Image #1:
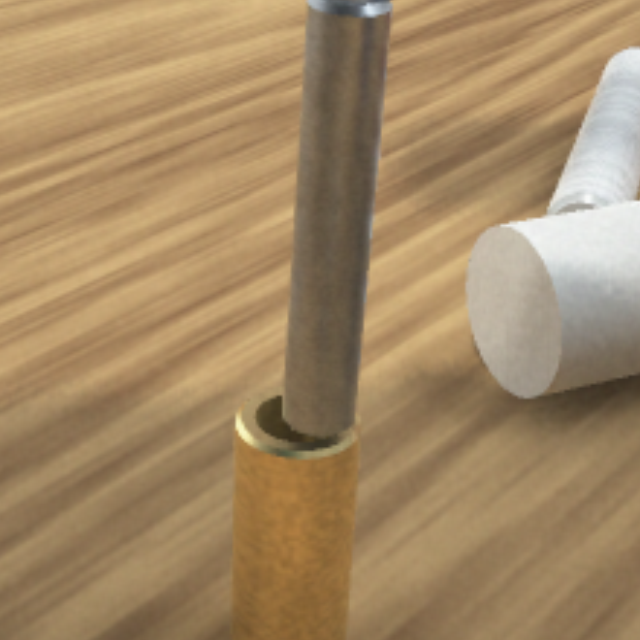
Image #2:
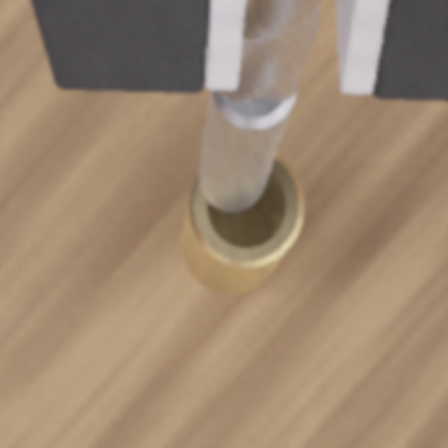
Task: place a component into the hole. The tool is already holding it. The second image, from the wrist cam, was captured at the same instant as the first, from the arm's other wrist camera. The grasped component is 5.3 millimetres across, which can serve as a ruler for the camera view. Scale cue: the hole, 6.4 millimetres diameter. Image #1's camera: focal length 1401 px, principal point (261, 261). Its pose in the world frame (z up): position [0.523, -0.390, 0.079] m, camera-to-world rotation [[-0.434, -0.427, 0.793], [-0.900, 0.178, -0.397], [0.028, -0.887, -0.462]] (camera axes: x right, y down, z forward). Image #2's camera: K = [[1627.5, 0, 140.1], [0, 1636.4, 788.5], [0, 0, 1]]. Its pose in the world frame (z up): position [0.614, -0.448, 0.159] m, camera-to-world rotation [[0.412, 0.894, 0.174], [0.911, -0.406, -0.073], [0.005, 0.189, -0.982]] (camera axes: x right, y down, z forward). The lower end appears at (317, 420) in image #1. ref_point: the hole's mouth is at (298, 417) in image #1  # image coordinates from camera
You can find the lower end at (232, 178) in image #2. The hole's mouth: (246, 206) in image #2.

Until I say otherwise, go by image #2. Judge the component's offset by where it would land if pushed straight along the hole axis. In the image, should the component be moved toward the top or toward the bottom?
Bottom

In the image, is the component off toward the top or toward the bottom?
Top

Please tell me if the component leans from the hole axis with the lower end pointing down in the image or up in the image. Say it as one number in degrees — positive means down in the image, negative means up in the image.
0.4

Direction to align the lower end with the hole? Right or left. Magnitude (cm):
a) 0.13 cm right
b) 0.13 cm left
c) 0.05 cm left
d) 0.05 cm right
a

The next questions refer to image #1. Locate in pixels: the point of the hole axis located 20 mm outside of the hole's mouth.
(310, 168)

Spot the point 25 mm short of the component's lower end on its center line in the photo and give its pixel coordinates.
(342, 95)

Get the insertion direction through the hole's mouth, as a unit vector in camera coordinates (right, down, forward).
[-0.03, 0.89, 0.46]

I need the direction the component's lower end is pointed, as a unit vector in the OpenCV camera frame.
[-0.05, 0.88, 0.47]

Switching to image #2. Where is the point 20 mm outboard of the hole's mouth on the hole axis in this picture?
(266, 159)

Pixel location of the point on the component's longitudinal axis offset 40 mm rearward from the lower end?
(263, 44)

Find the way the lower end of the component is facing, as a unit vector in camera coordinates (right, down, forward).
[0.01, -0.18, 0.98]

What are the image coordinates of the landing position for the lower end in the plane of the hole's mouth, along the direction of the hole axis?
(231, 180)

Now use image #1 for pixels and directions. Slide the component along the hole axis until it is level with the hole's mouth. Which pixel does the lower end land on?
(317, 433)
